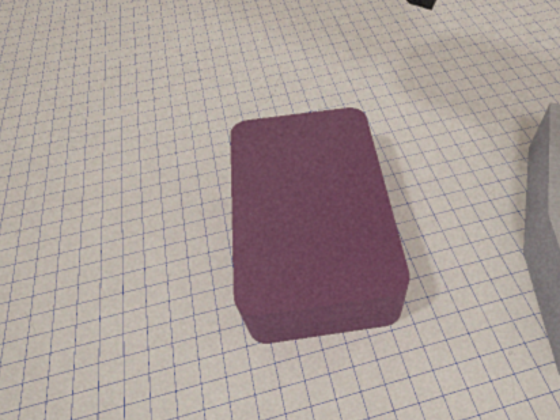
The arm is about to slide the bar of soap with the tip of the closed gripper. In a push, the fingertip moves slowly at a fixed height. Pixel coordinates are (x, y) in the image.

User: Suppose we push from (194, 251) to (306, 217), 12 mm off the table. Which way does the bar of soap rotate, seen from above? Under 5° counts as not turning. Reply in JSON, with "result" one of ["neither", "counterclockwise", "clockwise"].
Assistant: {"result": "neither"}

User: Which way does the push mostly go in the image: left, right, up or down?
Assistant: right
